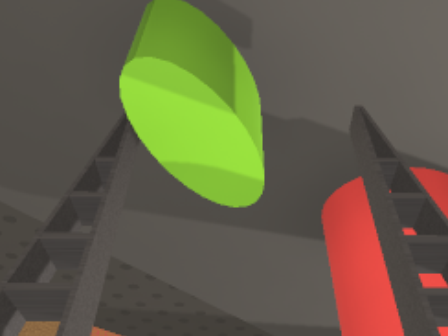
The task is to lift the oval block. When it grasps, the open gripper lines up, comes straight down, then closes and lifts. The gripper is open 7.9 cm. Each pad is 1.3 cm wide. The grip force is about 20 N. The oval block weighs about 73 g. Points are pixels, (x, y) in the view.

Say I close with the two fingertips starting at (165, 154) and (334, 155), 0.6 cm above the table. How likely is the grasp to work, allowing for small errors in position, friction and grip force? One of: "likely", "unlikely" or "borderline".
unlikely
